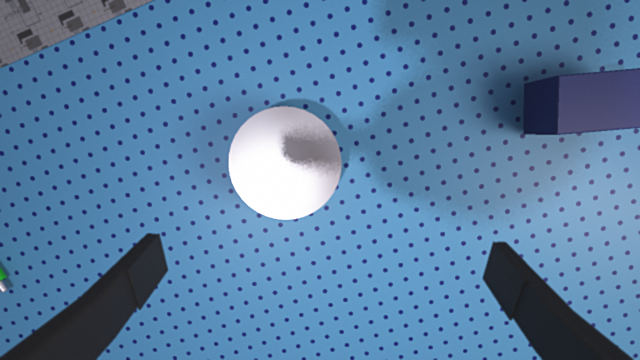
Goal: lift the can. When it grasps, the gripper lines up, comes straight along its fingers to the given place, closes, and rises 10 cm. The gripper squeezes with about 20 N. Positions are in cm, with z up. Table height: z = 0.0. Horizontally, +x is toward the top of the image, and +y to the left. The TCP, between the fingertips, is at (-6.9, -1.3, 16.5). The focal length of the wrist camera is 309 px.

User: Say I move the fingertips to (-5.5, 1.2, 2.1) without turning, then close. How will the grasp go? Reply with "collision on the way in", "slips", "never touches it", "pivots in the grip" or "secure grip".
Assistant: secure grip

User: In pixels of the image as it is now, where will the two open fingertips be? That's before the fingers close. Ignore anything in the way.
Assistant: (225, 165) and (363, 168)

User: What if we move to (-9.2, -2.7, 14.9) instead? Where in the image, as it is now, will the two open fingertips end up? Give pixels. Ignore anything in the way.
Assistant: (224, 291) and (496, 299)

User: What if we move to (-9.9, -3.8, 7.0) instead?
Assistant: (279, 240) and (446, 244)

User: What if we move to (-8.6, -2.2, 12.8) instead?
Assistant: (226, 255) and (460, 261)
